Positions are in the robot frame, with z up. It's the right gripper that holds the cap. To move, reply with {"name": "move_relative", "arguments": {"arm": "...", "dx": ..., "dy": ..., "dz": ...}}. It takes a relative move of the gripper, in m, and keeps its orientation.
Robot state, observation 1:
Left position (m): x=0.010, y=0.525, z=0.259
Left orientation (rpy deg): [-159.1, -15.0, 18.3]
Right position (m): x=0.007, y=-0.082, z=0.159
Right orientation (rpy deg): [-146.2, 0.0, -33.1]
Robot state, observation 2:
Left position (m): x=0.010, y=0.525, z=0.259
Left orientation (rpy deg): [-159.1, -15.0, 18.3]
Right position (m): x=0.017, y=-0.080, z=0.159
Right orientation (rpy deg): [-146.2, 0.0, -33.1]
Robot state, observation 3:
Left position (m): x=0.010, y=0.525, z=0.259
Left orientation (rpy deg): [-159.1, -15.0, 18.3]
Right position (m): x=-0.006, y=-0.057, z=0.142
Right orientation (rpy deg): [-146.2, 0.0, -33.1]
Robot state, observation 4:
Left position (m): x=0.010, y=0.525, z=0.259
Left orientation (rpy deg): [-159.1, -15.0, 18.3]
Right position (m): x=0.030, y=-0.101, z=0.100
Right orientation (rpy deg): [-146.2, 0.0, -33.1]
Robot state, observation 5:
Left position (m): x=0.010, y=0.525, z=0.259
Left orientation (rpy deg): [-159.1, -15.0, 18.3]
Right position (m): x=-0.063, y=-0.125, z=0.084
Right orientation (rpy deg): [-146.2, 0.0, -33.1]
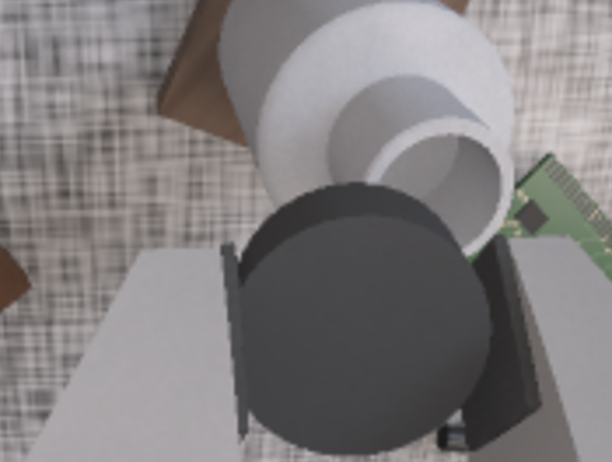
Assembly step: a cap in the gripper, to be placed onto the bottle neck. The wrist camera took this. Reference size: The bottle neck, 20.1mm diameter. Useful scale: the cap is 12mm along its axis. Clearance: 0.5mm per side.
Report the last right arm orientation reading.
[-146.2, 0.0, -33.1]
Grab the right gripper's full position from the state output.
x=-0.063, y=-0.125, z=0.084
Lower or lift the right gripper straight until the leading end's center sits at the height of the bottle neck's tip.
{"name": "move_relative", "arguments": {"arm": "right", "dx": 0.000, "dy": 0.000, "dz": -0.012}}
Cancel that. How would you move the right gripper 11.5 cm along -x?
{"name": "move_relative", "arguments": {"arm": "right", "dx": -0.115, "dy": 0.000, "dz": 0.000}}
